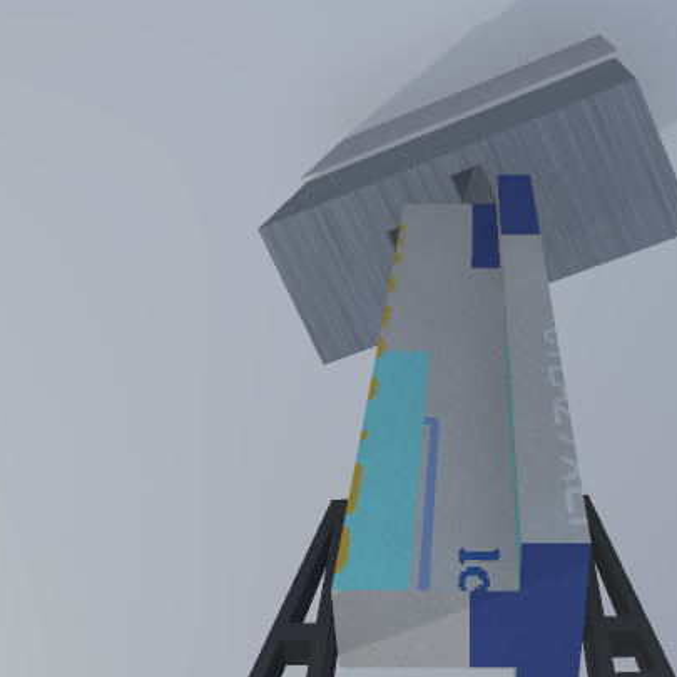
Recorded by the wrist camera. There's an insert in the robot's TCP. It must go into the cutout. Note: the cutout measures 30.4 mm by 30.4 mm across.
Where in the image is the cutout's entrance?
[450, 237]
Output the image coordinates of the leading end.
[467, 229]
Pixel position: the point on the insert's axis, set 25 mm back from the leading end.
[465, 295]
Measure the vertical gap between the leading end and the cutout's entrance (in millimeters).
13
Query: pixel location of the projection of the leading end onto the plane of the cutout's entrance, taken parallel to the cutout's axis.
[471, 210]
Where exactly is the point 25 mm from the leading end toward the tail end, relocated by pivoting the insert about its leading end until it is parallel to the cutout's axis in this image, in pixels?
[456, 275]
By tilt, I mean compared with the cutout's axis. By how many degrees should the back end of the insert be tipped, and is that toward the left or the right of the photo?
7°, toward the left.
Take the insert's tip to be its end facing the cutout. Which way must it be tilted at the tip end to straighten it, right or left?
right
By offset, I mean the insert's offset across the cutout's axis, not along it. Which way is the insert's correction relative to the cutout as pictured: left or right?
Left
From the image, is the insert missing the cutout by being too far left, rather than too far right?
No
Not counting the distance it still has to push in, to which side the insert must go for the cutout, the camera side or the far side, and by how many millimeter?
To the far side, 9 mm.
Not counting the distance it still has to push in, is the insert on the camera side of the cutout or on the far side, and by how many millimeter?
On the camera side, 9 mm.
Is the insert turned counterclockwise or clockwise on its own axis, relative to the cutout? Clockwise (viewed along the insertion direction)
Clockwise
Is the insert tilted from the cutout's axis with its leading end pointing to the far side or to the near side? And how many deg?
10° to the near side
